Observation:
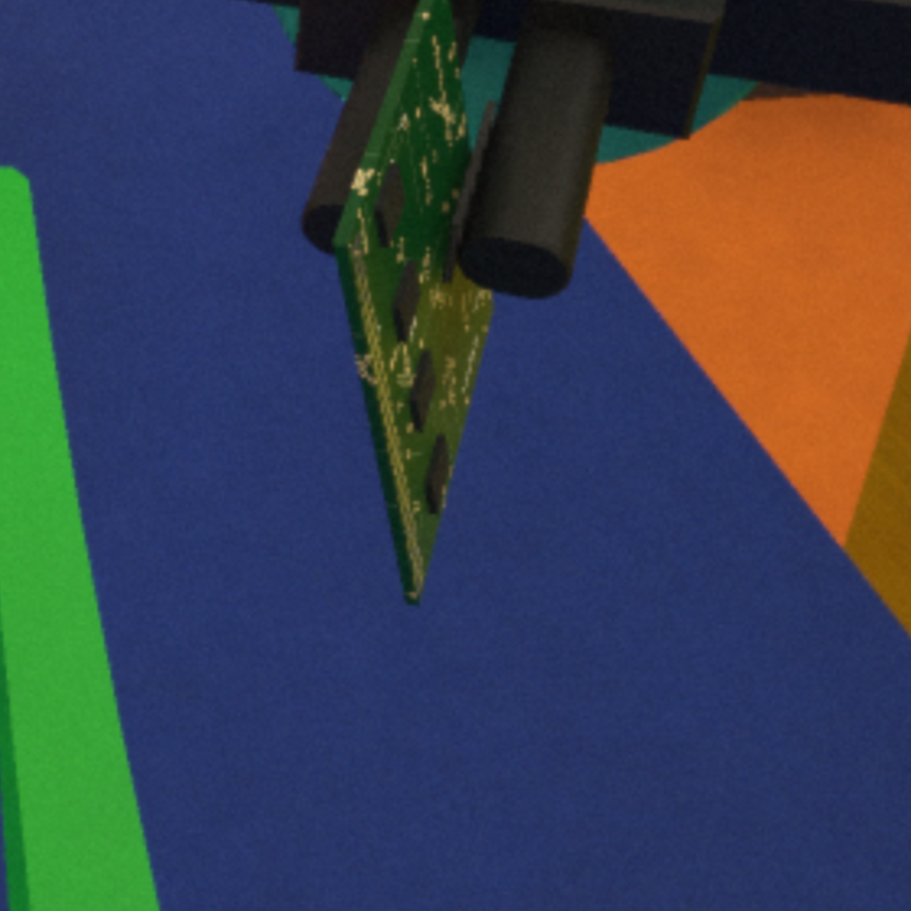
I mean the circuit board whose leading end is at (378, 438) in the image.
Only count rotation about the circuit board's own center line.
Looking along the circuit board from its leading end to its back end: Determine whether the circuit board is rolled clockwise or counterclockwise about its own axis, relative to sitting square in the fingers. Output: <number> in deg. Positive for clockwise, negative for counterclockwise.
-13
